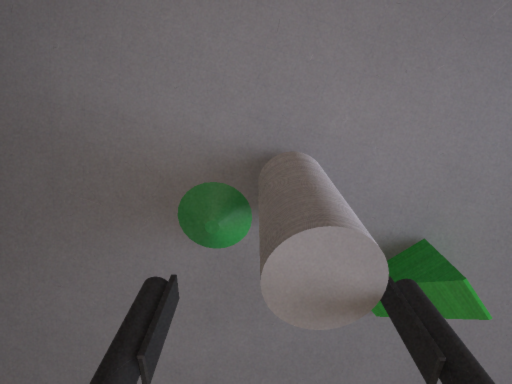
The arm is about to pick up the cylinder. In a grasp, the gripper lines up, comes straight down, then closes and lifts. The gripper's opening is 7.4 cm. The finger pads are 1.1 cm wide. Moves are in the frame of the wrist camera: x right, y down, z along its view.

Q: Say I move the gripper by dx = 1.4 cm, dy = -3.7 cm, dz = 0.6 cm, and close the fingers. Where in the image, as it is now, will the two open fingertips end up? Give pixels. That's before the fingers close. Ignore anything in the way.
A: [219, 184] and [410, 186]

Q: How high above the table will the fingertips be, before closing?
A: 6.3 cm

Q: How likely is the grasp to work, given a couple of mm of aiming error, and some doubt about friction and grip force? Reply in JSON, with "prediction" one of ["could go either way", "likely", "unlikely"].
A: {"prediction": "unlikely"}
